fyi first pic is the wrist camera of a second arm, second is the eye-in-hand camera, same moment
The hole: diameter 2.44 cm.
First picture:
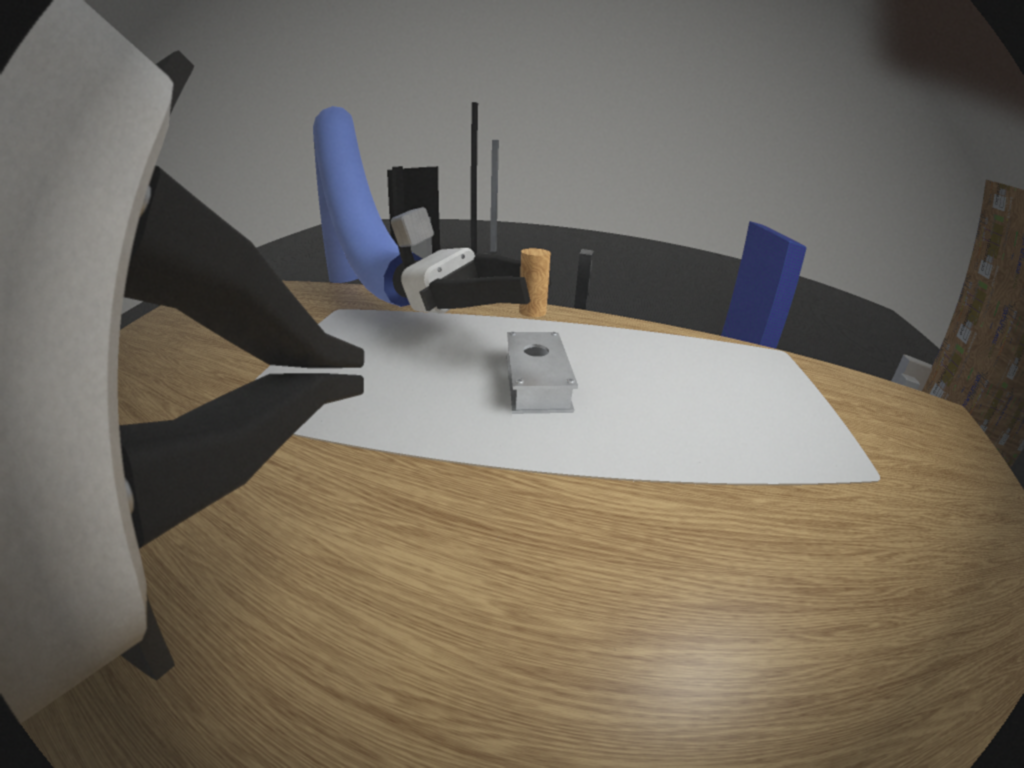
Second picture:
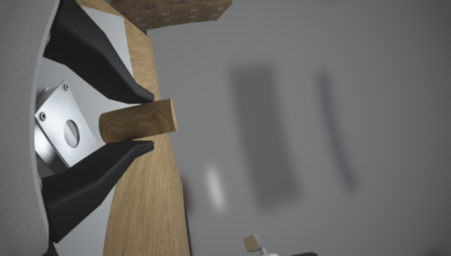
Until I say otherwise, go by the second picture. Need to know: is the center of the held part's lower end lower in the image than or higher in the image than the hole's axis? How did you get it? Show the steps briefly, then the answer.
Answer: Tip at (106, 128), hole at (72, 133)
Gap along the axis ≈ 38.6 mm
Pushed straight in, it lands at (69, 137)
Its miss has a component of 2.9 px toward the bottom of the picture
Scale that way ≈ 1.21 px/mm
Offset = 2.9 / 1.21 = 2.4 mm
So: lower
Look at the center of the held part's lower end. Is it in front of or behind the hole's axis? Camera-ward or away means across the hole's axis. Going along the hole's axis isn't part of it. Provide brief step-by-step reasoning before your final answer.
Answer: The second picture: tip at (106, 128), hole at (72, 133)
The first picture: tip at (532, 311), hole at (536, 350)
Let g be the gap along the axis, d the offset away from the second picture's camera, and s the offset downward in the second picture
s ≈ 2.4 mm
In the second picture it looks 27.7 mm out along the axis: 0.79 g + 0.61 d - 0.01 s = 27.7
In the first picture it looks -5.4 mm across the axis (right is positive): 0.9 d - 0.43 s = -5.4
Solving: g = 38.8 mm, d = -4.9 mm
So: in front
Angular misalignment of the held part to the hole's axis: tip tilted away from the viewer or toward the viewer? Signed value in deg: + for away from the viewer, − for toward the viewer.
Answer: 0
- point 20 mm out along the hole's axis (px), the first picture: (537, 331)
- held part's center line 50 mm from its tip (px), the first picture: (535, 257)
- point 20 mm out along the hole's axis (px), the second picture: (89, 129)
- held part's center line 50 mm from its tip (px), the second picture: (167, 115)
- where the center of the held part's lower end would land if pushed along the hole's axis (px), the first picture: (530, 349)
